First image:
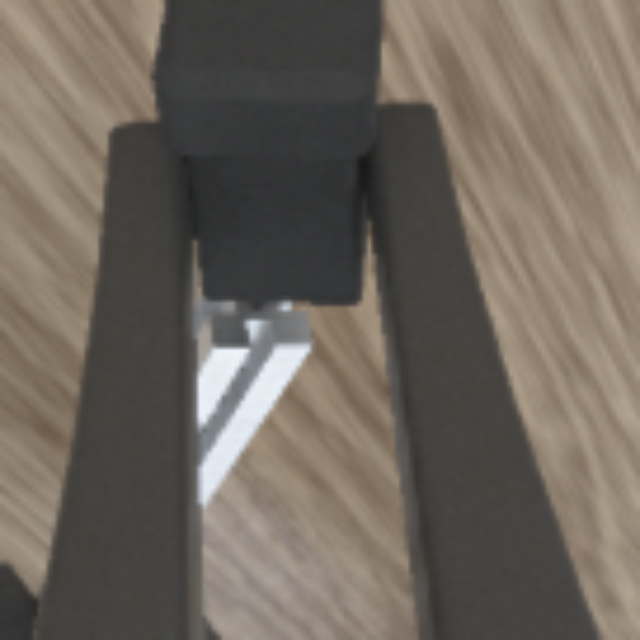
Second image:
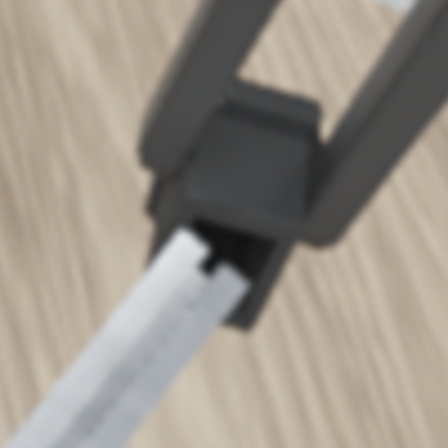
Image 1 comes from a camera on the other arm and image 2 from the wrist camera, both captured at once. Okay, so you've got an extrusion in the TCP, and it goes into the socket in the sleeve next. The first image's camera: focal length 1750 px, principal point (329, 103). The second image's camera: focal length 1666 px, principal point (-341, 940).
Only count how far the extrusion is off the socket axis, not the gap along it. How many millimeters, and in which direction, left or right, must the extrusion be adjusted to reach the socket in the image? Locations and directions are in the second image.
3 mm, right
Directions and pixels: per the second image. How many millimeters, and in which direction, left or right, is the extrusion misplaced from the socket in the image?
3 mm, left
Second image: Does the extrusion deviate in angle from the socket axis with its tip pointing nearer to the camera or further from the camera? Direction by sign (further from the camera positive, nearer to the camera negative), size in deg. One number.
-5
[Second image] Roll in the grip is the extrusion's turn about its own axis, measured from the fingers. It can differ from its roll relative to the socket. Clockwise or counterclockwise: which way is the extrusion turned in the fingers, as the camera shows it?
clockwise
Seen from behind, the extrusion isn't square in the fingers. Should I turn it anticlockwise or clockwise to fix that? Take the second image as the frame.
anticlockwise
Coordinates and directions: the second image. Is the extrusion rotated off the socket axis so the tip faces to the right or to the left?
right
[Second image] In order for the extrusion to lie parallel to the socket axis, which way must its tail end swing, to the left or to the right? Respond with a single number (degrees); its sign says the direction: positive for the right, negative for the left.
20
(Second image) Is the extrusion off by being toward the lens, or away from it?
Toward the lens, 2 mm.
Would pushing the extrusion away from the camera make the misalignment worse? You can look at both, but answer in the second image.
No
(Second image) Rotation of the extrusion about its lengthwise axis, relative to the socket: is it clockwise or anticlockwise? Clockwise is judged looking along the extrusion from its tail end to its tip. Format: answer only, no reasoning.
clockwise
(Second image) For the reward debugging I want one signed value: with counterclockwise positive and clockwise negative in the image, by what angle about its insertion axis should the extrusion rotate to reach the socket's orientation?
15°
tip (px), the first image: (256, 299)
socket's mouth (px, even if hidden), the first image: (288, 242)
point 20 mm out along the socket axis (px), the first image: (298, 361)
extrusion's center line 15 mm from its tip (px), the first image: (223, 357)
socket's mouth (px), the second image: (219, 266)
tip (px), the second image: (190, 286)
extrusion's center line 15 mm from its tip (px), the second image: (133, 358)
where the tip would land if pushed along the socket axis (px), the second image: (195, 251)
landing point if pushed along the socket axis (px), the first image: (251, 249)
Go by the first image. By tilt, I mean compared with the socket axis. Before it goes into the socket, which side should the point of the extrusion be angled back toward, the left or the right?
It should be angled back toward the left.
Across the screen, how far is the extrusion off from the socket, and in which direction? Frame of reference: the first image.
4 mm to the left
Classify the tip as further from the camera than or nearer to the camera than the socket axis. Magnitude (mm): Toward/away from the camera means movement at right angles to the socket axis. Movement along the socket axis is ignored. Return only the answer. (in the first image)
0 mm
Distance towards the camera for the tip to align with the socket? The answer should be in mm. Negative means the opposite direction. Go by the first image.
0
